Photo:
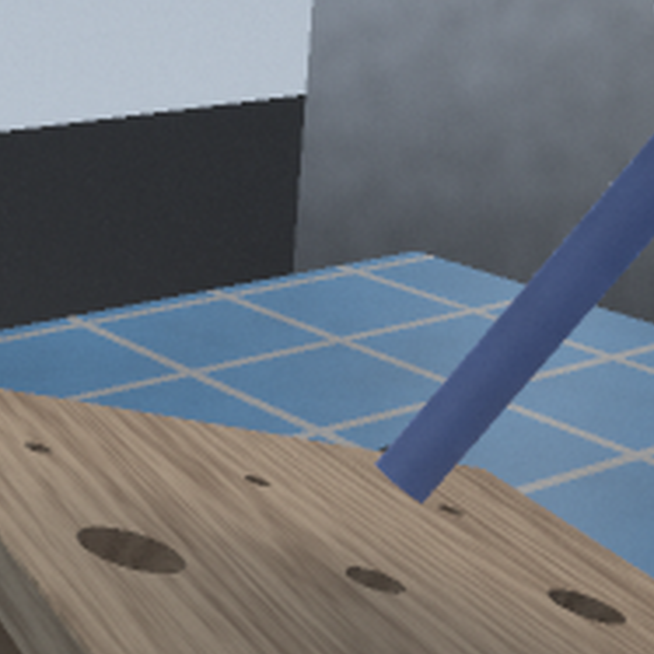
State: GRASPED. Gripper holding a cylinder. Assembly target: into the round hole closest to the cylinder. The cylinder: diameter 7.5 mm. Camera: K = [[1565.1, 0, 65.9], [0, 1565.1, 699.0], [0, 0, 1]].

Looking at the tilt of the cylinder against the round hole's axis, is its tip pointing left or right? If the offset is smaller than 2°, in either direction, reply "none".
left

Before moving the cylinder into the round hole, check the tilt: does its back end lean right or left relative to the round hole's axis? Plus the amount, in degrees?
21° right

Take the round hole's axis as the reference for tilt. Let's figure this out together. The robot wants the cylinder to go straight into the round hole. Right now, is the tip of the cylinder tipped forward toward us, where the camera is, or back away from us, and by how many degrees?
Forward toward us, 7 degrees.

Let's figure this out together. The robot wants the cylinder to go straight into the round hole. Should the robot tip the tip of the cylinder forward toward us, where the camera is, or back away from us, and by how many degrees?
Back away from us, 7 degrees.

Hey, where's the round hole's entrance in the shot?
[375, 580]

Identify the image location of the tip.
[398, 483]

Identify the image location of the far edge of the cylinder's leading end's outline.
[399, 479]

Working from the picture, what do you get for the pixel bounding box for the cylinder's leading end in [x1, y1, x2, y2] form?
[374, 463, 423, 503]

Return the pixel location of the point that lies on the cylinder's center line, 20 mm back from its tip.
[513, 349]

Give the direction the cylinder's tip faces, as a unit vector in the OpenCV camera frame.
[-0.60, 0.73, 0.33]

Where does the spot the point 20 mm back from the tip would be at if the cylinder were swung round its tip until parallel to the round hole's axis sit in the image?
[458, 321]
